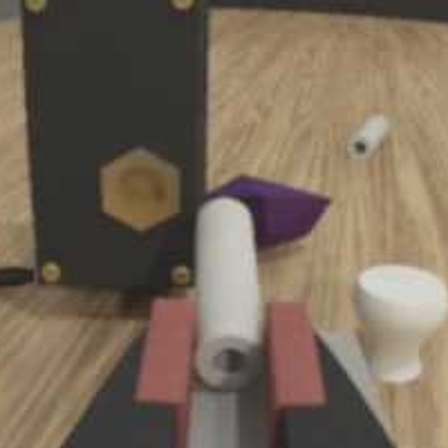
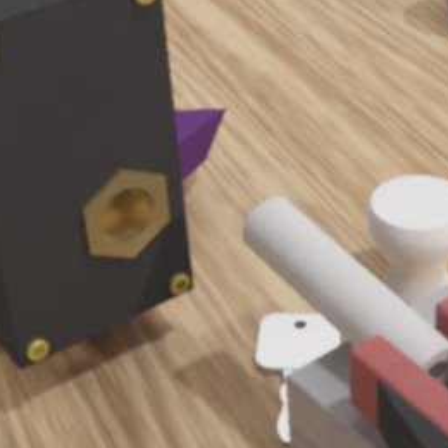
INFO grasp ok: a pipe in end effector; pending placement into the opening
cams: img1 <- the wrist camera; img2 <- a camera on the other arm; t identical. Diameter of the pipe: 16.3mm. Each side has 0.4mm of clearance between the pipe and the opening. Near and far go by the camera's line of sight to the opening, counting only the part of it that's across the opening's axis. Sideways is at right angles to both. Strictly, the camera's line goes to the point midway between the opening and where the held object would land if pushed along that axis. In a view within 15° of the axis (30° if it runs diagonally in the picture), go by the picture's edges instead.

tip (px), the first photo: (224, 222)
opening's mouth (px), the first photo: (140, 190)
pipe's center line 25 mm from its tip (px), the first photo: (225, 267)
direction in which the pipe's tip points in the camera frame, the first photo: [-0.03, -0.52, 0.85]
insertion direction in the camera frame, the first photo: [0.00, -0.41, 0.91]
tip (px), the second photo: (266, 222)
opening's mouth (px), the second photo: (127, 215)
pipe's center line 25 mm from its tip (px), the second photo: (325, 276)
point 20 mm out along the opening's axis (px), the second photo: (165, 249)
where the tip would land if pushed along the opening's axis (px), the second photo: (213, 180)
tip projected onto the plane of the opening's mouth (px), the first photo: (224, 193)
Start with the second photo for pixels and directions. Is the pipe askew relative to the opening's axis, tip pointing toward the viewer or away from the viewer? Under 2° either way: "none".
toward
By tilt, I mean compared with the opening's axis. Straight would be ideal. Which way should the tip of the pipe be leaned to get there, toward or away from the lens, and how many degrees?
Away from the lens, 7°
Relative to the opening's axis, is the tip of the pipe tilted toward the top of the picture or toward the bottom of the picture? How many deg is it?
3° up
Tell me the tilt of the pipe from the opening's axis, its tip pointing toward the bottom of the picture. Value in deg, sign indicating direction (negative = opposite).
-3
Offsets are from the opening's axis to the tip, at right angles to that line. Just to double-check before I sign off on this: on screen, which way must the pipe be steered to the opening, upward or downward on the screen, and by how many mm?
Downward, 22.8 mm
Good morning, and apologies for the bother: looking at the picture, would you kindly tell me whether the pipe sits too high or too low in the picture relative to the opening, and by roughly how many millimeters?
Too high, by 22.8 mm
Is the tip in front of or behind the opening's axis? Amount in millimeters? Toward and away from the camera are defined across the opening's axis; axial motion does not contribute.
16.3 mm behind
